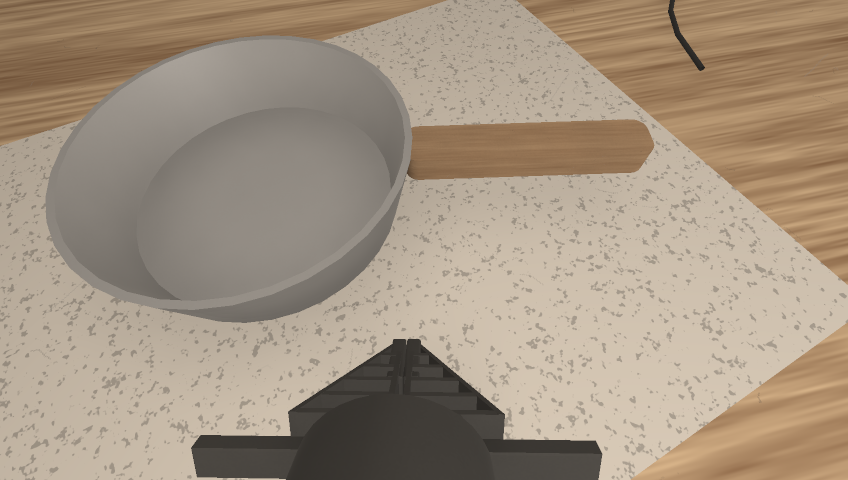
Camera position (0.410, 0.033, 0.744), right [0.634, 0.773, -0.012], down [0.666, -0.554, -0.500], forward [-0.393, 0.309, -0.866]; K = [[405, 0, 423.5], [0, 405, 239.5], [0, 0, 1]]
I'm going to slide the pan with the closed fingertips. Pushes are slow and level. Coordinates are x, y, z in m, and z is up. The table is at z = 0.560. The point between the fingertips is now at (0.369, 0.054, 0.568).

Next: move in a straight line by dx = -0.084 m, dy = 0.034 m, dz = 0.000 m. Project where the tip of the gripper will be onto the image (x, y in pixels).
(361, 191)

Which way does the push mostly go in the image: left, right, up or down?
up

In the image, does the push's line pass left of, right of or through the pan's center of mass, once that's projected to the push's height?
Right of it

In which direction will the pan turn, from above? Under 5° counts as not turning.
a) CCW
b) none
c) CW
a

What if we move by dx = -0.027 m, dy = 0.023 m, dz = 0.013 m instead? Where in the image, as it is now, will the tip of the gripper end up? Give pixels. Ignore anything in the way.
(408, 266)

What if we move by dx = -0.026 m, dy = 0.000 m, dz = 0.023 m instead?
(364, 288)
